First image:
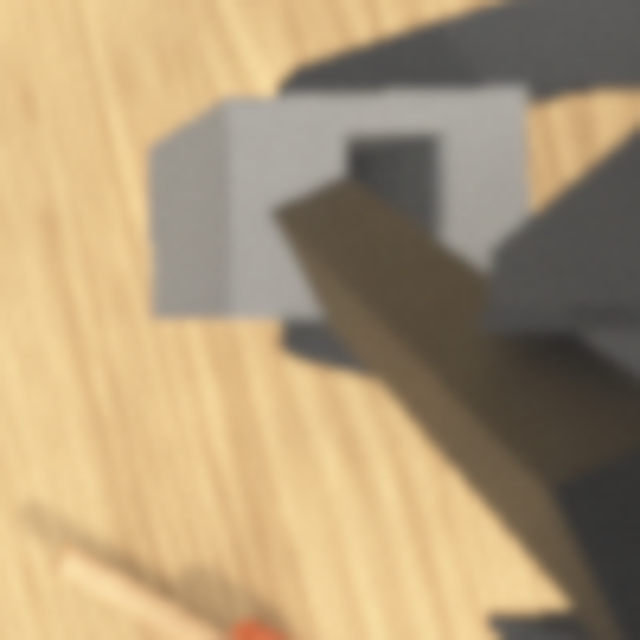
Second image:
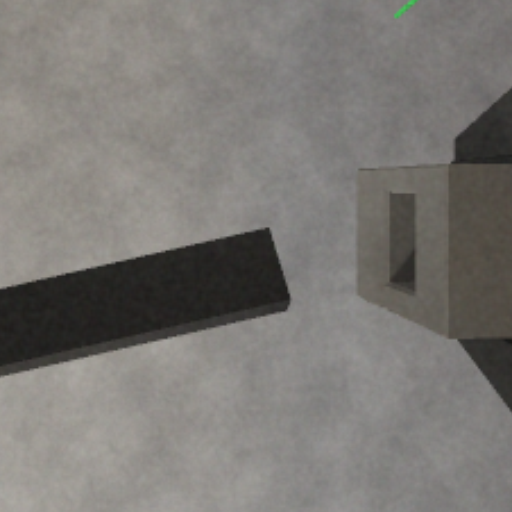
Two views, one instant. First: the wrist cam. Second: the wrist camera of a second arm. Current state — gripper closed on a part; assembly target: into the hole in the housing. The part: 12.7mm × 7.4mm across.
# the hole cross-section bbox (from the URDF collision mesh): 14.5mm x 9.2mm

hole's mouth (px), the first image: (394, 199)
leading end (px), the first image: (335, 250)
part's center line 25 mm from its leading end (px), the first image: (394, 304)
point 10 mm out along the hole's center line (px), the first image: (426, 192)
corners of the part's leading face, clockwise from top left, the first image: (268, 210), (343, 173), (403, 290), (328, 325)
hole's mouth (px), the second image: (398, 239)
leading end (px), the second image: (278, 269)
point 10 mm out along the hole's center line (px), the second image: (336, 240)
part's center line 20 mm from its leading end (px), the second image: (163, 295)
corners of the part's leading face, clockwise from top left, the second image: (269, 227), (291, 299), (287, 310), (266, 242)
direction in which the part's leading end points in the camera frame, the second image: [0.98, -0.22, 0.01]
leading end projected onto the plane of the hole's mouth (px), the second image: (370, 267)
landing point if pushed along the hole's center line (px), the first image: (292, 257)
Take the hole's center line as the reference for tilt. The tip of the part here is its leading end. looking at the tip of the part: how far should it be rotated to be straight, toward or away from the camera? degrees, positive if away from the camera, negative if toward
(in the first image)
-7.0°
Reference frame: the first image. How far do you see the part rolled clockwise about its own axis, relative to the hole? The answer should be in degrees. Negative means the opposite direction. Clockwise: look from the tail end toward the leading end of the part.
-27.0
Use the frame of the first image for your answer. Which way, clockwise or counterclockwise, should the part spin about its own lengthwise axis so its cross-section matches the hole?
clockwise
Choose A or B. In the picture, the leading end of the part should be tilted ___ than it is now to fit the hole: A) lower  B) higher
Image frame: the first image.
A
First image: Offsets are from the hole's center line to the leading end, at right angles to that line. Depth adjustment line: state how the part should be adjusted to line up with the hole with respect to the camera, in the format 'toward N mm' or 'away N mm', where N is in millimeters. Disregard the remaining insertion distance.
away 11.3 mm
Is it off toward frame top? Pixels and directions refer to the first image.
No
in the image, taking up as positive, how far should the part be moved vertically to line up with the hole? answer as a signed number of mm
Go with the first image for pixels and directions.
+3.7 mm
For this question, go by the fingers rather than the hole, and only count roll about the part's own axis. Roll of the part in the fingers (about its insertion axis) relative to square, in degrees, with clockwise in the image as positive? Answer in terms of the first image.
-26.5°
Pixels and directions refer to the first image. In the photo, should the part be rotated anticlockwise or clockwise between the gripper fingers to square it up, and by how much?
It should be rotated 26.5° clockwise between the fingers.
